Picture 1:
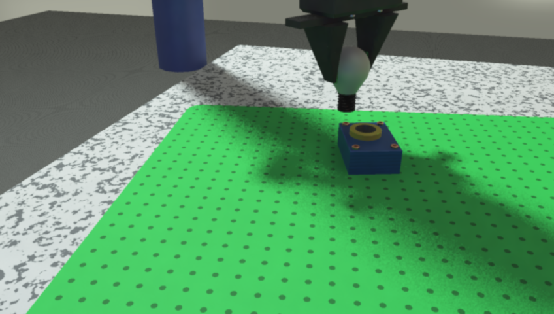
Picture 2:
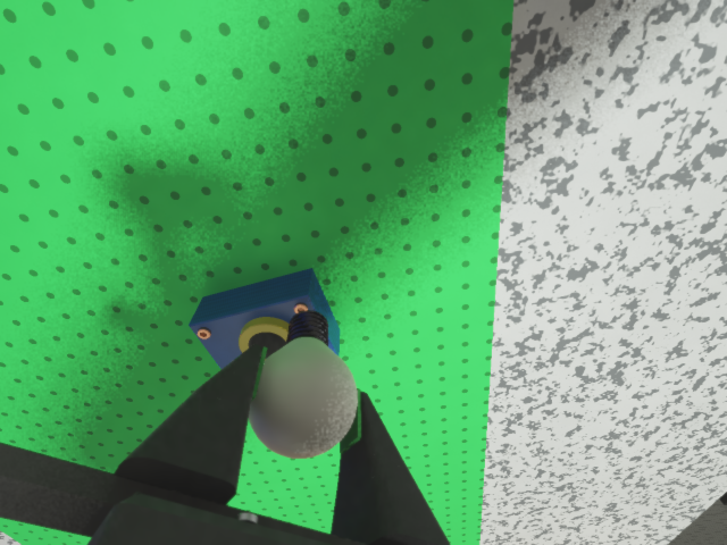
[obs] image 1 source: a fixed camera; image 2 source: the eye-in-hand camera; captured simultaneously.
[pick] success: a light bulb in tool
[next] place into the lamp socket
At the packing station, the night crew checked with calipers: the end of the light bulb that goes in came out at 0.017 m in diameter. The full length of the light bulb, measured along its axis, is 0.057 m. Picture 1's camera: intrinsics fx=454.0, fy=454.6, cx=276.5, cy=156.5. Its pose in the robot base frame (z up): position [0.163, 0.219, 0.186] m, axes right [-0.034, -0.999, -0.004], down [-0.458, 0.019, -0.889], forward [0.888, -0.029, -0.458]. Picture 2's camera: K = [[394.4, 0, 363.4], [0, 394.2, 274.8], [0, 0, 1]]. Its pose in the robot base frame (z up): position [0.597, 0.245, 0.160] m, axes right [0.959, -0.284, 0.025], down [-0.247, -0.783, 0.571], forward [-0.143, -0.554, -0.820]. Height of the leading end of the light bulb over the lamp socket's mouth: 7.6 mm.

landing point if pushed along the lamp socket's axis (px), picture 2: (310, 313)
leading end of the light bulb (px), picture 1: (346, 109)
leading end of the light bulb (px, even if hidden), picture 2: (308, 324)

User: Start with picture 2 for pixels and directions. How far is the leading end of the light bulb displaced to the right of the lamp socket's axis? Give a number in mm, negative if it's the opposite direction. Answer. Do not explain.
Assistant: +15.8

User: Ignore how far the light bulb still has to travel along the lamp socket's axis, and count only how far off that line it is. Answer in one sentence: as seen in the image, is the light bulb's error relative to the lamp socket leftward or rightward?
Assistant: Its error is rightward.
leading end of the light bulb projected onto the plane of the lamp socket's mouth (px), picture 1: (345, 117)
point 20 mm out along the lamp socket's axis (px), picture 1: (367, 107)
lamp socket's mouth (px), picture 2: (268, 346)

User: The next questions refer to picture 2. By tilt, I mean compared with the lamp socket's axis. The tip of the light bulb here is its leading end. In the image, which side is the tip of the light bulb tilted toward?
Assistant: Left

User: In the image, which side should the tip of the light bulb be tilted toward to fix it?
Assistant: Right

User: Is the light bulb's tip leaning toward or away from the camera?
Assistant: It's leaning away from the camera.

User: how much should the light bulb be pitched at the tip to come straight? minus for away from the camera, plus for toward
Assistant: +2°
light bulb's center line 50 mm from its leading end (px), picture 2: (301, 427)
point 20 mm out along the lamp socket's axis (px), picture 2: (259, 380)

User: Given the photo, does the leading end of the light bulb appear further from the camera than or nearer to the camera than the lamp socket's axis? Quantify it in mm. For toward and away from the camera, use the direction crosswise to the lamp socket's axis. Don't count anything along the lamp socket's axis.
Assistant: nearer, 24.4 mm
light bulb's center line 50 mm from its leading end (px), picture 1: (348, 54)
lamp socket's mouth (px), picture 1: (365, 128)
